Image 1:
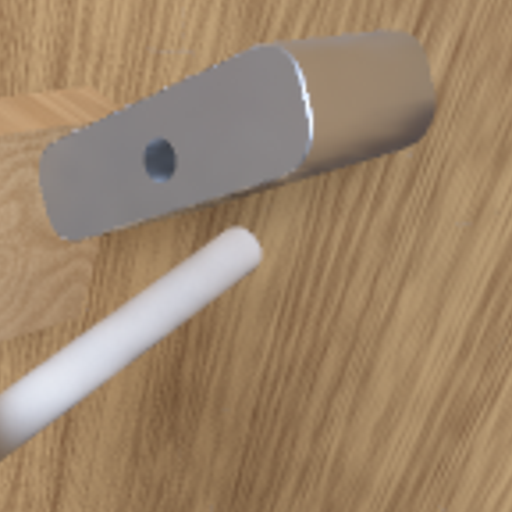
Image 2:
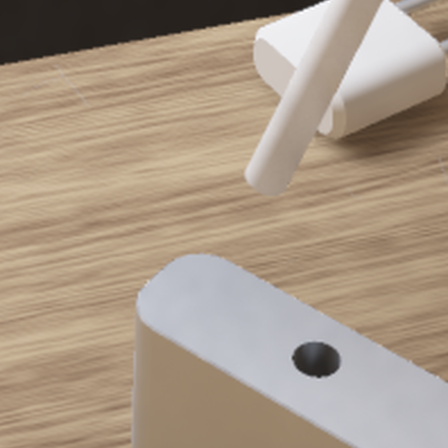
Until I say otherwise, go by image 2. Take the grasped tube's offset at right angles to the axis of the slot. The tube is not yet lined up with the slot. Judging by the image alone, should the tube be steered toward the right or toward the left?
Toward the right

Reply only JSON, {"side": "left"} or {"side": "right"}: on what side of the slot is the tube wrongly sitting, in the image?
{"side": "left"}

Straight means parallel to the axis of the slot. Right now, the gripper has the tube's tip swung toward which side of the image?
Left

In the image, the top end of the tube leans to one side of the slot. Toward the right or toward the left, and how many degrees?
Toward the right, 18°

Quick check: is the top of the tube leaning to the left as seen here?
No.

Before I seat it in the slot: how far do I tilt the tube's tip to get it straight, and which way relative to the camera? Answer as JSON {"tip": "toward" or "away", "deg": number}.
{"tip": "away", "deg": 10}

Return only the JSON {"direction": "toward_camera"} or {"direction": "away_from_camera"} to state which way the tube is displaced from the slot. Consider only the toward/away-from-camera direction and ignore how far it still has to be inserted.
{"direction": "away_from_camera"}

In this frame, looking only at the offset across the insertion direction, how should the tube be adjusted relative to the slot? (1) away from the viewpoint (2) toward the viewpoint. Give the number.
2

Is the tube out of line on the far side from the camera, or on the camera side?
On the far side from the camera, 34.5 mm.
